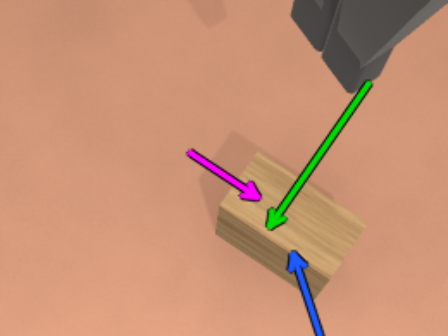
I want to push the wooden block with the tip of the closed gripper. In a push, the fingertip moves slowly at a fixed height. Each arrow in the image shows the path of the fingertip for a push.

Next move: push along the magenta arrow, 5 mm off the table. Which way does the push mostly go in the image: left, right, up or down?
right

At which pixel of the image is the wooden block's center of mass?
[287, 228]

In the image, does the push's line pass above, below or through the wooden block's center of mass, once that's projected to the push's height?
Above it

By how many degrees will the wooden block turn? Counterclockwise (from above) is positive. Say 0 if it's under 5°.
-21
